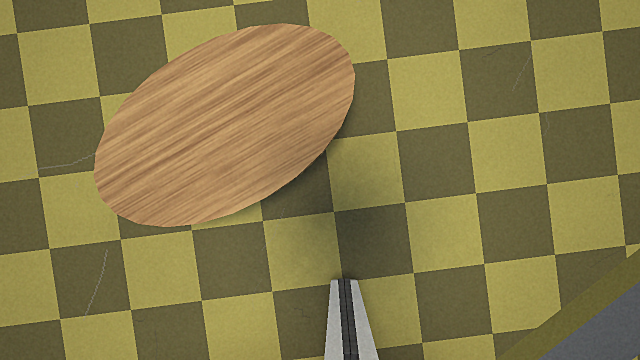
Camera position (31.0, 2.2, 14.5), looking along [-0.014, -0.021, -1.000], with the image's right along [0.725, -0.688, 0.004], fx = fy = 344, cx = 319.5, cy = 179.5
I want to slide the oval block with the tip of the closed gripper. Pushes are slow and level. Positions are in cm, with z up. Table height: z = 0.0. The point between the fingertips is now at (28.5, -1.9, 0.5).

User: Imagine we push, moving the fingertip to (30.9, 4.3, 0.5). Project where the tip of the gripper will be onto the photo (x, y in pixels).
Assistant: (281, 137)

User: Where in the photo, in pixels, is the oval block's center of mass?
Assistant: (230, 129)

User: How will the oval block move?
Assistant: It slides, and turns counterclockwise by about 15° (seen from above).
